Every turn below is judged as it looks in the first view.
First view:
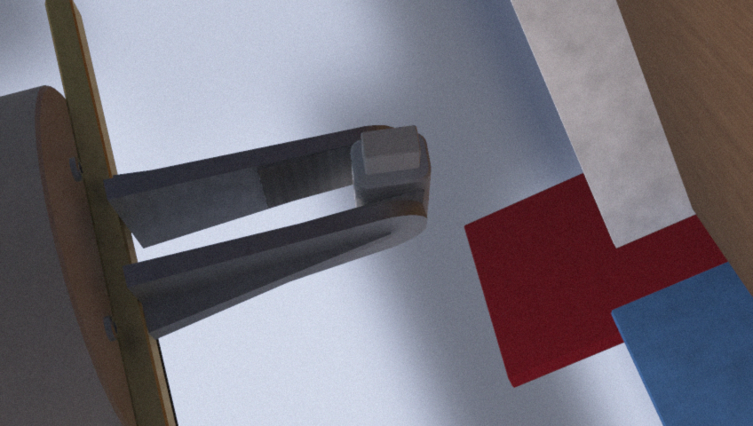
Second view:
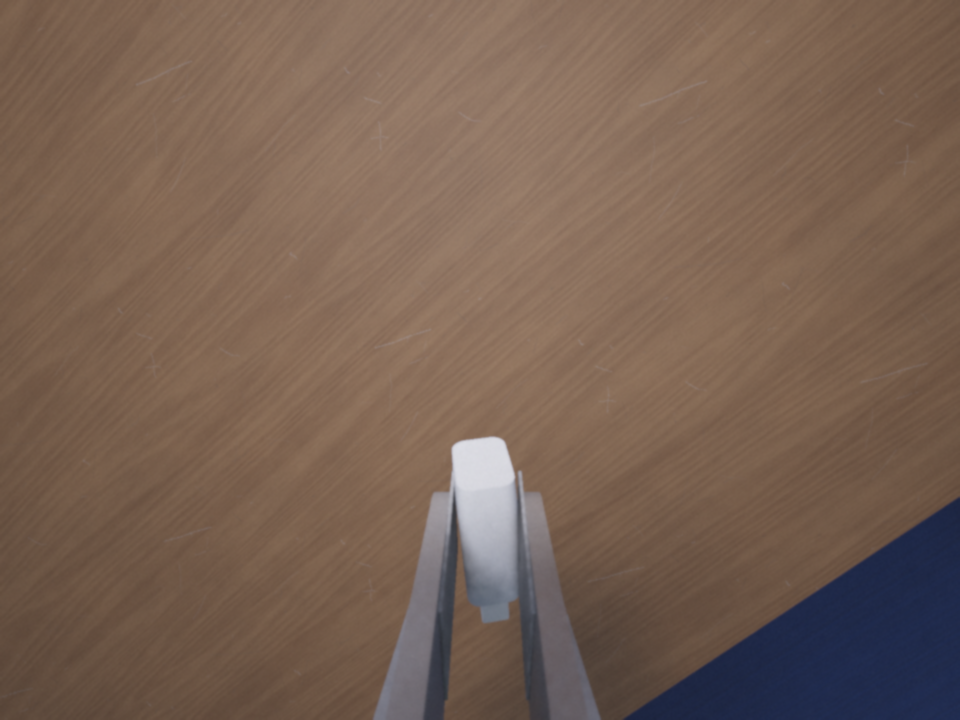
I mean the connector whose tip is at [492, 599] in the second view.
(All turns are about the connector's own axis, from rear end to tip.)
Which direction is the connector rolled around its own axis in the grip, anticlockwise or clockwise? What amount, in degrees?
Clockwise, 8°
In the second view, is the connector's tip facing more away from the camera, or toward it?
Away
